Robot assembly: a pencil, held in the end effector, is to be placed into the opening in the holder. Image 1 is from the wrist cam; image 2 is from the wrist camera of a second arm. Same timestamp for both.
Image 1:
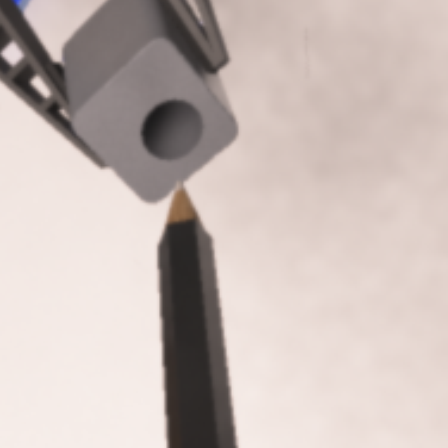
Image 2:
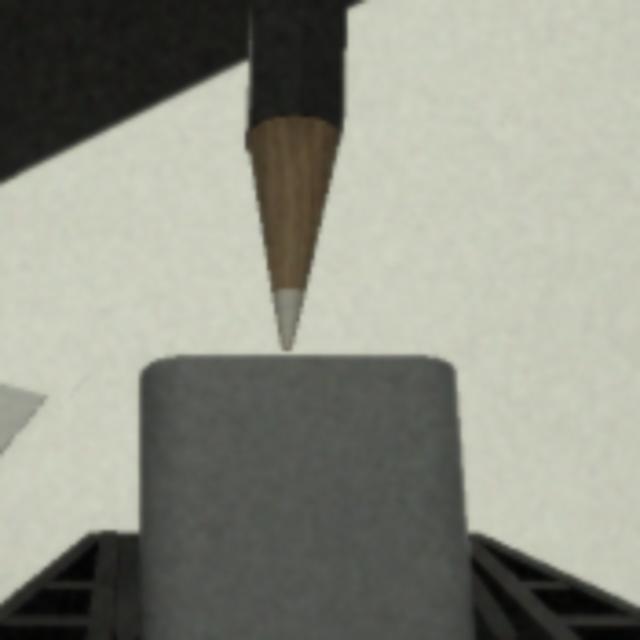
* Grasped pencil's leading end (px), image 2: [286, 348]
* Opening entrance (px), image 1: [172, 130]
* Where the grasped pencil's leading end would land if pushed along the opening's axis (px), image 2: [290, 452]
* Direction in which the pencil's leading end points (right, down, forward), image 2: [-0.05, 0.98, -0.18]
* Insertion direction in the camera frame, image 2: [0.00, 0.96, -0.29]
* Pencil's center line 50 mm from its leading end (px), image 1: [193, 348]
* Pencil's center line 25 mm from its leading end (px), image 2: [295, 93]
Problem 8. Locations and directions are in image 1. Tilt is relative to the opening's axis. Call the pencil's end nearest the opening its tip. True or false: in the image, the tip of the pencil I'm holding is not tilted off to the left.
True
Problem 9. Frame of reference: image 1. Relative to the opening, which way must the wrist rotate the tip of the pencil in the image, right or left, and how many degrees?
Left, 5 degrees
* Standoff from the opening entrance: 10.0 mm
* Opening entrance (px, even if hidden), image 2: [258, 435]
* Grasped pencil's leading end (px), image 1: [179, 183]
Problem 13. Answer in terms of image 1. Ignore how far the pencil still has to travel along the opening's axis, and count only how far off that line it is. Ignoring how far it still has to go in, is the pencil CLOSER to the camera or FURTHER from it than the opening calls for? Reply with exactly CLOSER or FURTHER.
FURTHER
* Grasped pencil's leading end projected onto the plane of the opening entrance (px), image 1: [172, 154]
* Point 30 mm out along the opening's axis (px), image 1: [196, 220]
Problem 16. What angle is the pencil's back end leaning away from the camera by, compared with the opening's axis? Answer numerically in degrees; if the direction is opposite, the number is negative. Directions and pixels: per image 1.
-4
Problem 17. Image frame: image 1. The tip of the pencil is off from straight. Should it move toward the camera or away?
toward
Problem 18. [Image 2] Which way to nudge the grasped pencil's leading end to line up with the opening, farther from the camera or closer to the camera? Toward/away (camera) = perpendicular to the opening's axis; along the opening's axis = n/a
Closer
